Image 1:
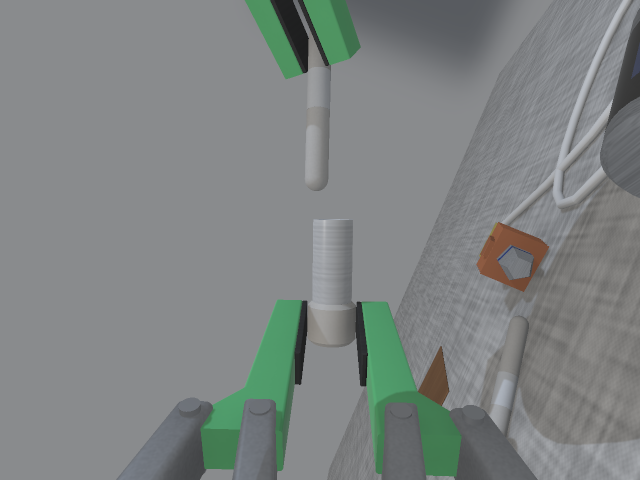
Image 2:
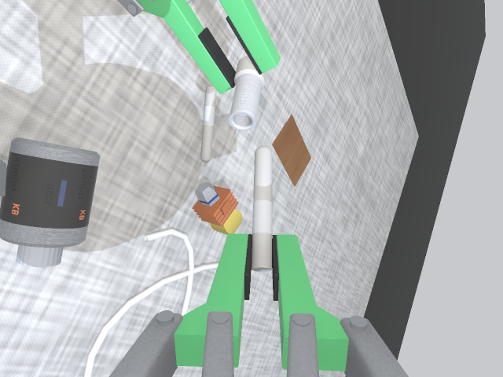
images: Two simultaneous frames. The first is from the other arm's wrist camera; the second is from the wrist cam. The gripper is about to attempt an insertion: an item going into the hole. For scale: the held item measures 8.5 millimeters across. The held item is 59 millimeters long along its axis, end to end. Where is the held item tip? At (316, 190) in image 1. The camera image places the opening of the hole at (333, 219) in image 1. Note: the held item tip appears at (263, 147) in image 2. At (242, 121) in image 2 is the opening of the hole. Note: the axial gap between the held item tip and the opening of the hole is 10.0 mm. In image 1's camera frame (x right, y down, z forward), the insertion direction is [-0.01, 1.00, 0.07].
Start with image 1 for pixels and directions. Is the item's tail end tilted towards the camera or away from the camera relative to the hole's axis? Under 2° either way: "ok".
away
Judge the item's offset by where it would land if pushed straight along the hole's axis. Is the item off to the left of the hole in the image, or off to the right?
It's off to the left.
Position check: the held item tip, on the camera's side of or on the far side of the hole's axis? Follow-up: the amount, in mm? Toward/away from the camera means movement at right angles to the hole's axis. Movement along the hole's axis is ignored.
far side, 11.4 mm
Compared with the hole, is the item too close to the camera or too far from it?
Too far
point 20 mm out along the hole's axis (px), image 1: (334, 159)
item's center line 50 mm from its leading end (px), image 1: (319, 57)
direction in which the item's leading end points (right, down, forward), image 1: [-0.03, 1.00, -0.09]
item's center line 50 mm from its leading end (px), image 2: (262, 247)
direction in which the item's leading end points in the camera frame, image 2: [0.03, -0.91, 0.42]
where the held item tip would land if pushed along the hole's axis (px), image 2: (265, 131)
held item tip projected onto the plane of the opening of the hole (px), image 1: (315, 218)
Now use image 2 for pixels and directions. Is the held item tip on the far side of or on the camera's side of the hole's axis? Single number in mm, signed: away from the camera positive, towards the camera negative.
4.4
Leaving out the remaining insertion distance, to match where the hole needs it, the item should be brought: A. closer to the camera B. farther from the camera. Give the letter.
A
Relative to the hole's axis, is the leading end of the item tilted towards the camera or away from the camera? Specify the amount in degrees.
towards, 8°
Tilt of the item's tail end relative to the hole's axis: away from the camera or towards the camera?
away
